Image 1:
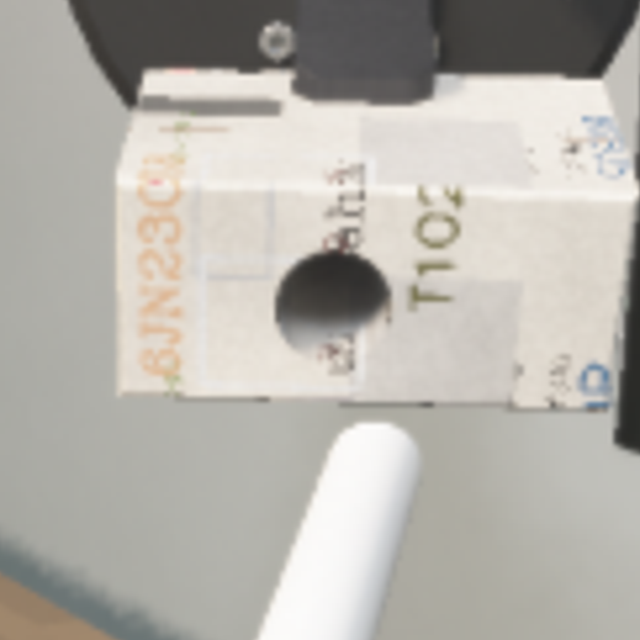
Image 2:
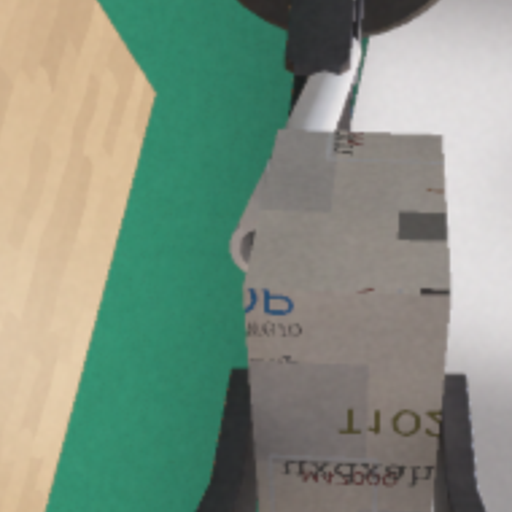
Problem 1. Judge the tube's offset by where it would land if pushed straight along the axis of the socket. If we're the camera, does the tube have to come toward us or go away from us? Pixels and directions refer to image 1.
toward us
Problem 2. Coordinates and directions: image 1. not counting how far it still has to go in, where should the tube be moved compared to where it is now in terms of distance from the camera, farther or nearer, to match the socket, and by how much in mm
nearer, 12.3 mm
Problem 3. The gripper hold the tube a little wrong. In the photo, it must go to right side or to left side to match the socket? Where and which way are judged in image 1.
Left side
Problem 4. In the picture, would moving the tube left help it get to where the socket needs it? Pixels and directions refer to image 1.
Yes
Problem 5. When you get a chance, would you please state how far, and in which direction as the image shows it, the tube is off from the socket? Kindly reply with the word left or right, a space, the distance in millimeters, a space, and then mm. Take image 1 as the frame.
right 3.5 mm
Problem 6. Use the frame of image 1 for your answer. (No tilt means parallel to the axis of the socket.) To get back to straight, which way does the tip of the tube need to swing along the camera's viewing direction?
Toward the camera
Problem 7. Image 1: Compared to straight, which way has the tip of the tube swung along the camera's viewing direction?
Away from the camera
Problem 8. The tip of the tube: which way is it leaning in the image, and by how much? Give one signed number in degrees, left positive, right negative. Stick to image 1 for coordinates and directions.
-8°
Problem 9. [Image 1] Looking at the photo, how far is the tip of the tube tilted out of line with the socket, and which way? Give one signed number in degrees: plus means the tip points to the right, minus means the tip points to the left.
8°
